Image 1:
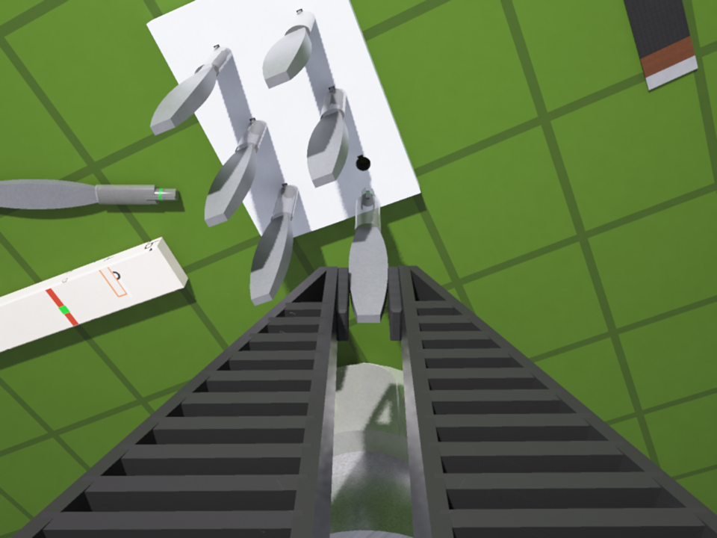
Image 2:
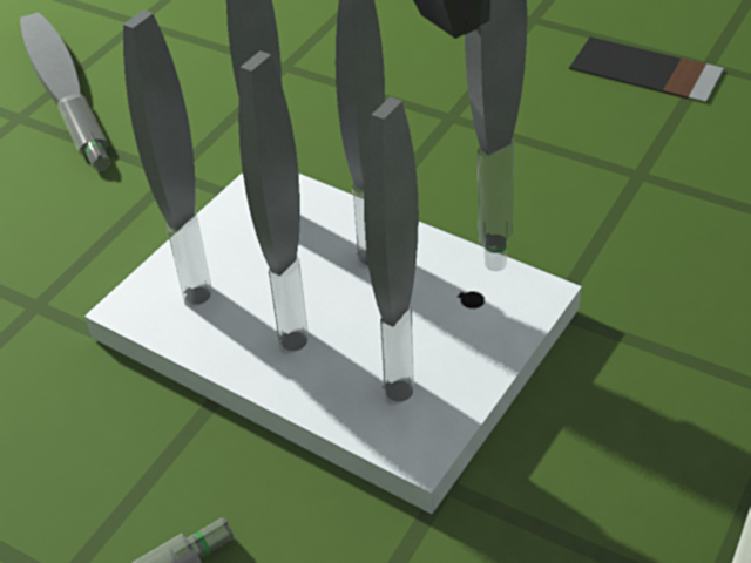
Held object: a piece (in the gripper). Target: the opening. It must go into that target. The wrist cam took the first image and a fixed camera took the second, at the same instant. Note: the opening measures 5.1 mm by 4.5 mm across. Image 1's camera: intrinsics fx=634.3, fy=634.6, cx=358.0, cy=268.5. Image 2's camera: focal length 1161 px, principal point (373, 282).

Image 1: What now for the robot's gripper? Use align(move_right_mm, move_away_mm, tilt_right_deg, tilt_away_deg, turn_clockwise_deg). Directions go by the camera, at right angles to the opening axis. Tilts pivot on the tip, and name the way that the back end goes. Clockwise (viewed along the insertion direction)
align(-1.3, -4.4, 0, 3, -21)
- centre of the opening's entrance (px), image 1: (363, 163)
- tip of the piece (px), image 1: (367, 193)
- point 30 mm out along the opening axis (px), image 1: (363, 207)
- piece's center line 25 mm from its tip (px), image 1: (368, 230)
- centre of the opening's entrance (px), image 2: (472, 299)
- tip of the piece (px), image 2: (495, 264)
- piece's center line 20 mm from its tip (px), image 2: (495, 173)
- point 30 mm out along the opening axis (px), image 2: (475, 174)
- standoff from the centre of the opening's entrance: 12 mm
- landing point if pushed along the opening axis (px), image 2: (493, 310)
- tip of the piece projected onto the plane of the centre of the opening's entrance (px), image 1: (367, 177)
